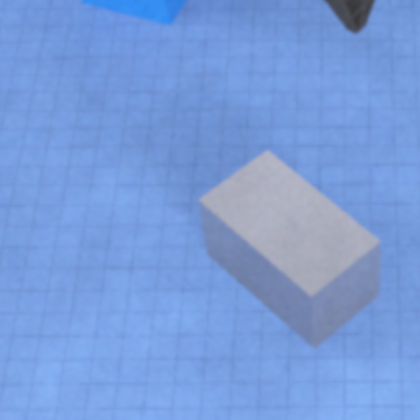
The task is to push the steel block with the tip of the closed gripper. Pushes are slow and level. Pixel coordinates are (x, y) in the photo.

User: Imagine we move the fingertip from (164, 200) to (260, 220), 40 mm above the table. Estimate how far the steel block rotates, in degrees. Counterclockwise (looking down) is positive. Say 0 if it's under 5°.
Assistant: 0
